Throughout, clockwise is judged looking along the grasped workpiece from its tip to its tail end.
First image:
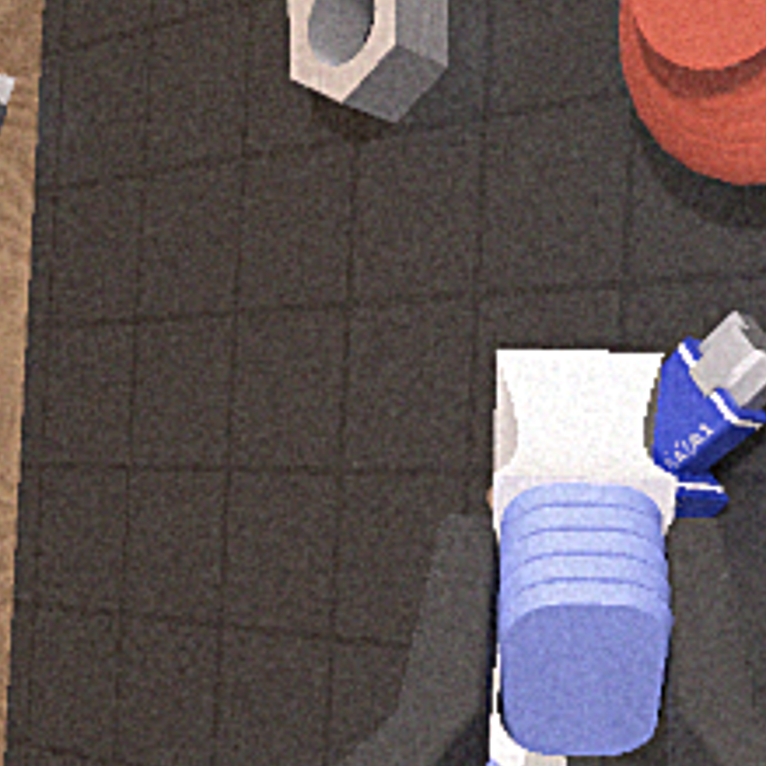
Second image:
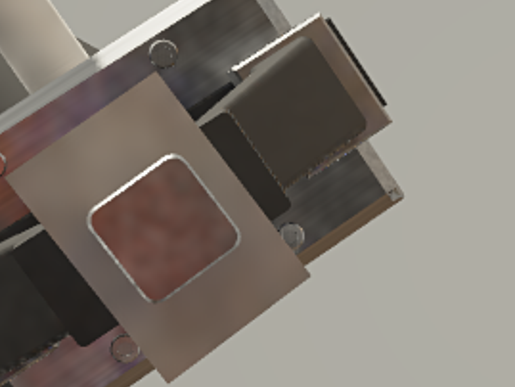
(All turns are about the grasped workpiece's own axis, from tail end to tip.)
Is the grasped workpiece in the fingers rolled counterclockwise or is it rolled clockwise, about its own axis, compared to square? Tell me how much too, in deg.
2° counterclockwise
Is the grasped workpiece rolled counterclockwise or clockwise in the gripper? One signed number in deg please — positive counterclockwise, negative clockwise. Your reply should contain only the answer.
2
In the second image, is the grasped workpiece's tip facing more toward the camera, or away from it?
Toward
